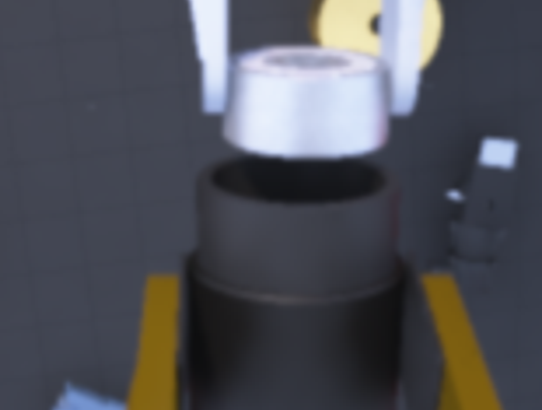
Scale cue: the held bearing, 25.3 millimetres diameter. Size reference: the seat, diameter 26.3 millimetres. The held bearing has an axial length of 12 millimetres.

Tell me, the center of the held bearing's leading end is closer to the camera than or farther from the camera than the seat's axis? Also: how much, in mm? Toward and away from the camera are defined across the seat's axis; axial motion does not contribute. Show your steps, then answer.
Leading end at (305, 134), seat at (298, 177)
Gap along the axis ≈ 4.5 mm
Pushed straight in, it lands at (304, 162)
Its miss has a component of 15.6 px farther from the camera
Scale that way ≈ 1.83 px/mm
Offset = 15.6 / 1.83 = 8.5 mm
Answer: Farther, 8.5 mm
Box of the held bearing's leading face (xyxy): [224, 115, 386, 156]
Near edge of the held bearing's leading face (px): (305, 156)
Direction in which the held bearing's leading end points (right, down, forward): [0.00, 0.95, 0.30]
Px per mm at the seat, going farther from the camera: 1.9
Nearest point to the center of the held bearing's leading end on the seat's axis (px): (299, 148)
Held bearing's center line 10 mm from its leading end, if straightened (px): (306, 70)
